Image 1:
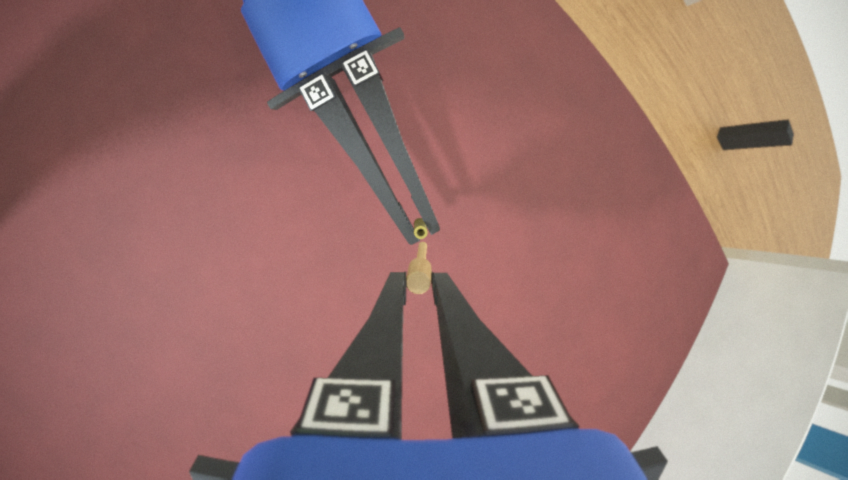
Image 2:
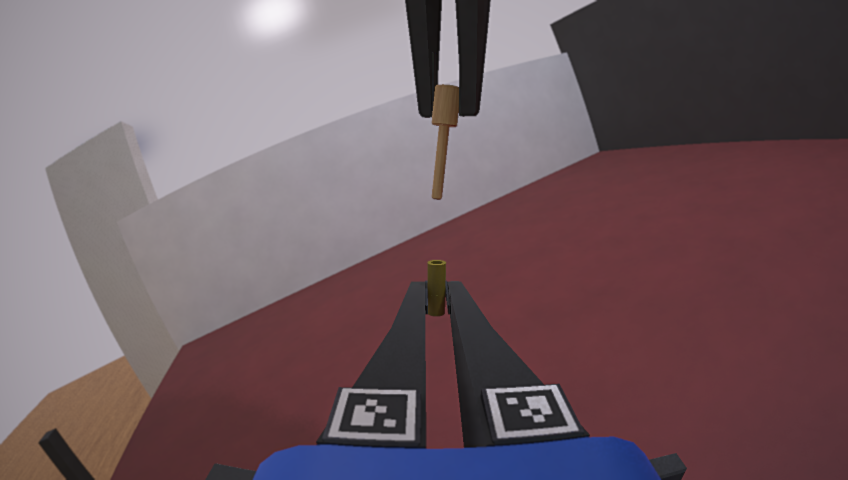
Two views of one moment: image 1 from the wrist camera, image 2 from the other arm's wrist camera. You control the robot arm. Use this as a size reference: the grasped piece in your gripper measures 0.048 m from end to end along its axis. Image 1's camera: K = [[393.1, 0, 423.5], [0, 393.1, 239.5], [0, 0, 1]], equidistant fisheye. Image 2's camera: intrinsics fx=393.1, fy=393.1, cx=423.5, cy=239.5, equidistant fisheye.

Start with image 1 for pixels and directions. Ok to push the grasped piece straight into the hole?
No. Swing the grasped piece's tail end 4.5° to the right and 3.8° toward the top of the picture, pivoting on its leading end. Then push it straight in.
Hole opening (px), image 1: (420, 232)
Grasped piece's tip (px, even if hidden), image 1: (422, 245)
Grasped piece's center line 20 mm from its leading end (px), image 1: (421, 259)
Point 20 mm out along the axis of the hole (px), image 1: (421, 241)
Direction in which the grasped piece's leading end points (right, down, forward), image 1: [0.04, -0.33, 0.94]
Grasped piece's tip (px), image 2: (436, 199)
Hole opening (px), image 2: (436, 262)
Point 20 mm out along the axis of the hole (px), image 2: (437, 217)
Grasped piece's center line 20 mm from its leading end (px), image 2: (441, 152)
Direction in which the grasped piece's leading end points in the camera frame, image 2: [-0.10, 0.97, 0.21]
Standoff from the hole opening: 0.0276 m
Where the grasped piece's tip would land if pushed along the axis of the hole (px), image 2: (436, 262)
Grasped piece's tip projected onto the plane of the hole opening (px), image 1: (421, 232)

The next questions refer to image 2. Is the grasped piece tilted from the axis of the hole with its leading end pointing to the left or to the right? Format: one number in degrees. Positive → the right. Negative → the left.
-5.7

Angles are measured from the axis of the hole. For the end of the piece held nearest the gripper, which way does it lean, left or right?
right
